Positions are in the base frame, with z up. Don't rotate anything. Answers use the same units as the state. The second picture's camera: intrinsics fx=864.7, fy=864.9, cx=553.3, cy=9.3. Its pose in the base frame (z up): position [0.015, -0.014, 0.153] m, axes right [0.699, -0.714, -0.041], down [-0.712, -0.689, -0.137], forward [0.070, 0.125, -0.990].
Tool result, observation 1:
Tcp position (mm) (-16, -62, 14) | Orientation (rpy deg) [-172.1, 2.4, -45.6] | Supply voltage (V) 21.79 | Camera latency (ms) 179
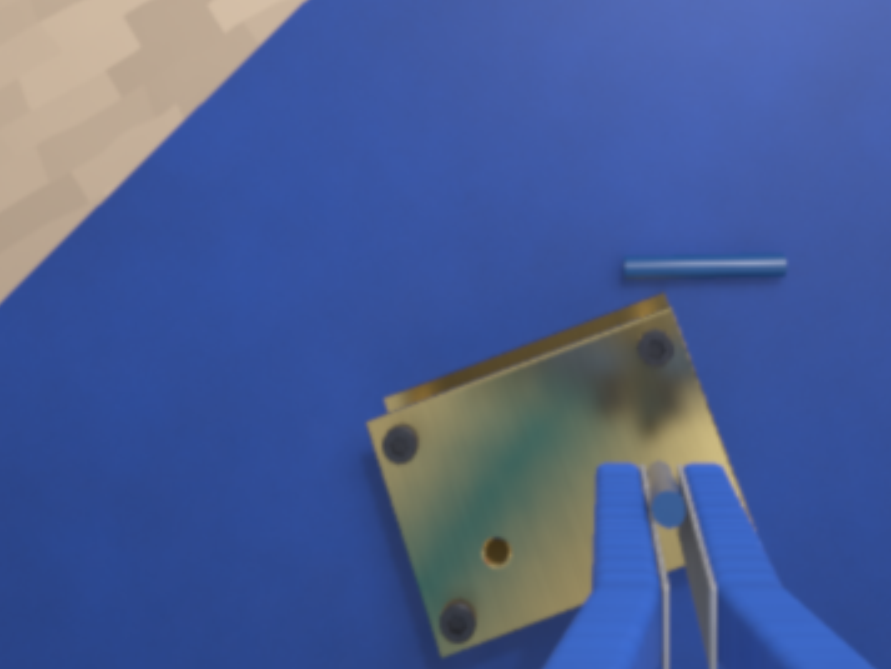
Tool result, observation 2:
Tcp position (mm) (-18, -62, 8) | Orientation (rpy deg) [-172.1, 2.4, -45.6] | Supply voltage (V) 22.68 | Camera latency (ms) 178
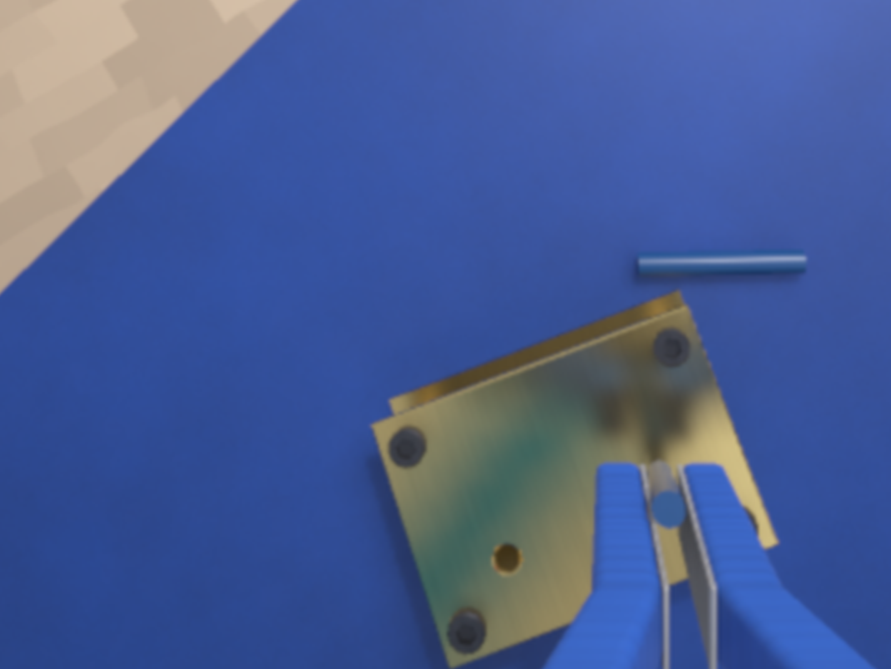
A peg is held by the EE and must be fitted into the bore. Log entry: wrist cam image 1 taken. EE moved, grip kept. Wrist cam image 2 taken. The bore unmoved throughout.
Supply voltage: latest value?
22.68 V

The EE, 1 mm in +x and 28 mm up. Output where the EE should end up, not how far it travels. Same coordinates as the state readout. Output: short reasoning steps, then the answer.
Now at (-18, -62, 8)
Move by (1, 0, 28)
x: -18 + 1 = -17
y: -62 + 0 = -62
z: 8 + 28 = 36
=> (-17, -62, 36)

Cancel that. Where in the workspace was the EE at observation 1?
(-16, -62, 14)
